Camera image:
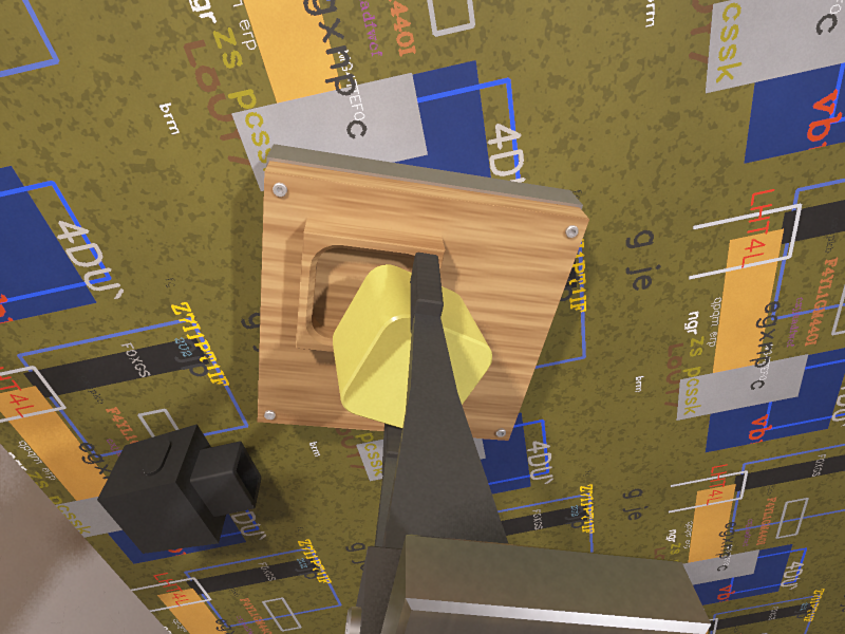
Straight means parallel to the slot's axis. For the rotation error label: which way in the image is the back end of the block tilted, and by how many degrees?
Right, 7.9°
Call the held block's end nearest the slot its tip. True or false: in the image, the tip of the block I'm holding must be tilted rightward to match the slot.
True
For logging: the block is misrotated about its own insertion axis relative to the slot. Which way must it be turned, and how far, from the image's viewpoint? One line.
counterclockwise 20.9 degrees
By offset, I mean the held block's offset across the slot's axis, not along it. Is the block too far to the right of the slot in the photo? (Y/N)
Y
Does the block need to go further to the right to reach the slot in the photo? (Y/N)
N
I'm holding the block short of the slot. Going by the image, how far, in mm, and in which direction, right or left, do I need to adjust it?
11.0 mm, left
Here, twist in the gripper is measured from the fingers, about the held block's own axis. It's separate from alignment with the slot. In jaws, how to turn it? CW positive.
-20.8°
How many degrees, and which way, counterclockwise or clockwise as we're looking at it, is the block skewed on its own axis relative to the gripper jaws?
20.8 degrees clockwise
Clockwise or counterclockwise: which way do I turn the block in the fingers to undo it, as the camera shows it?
counterclockwise
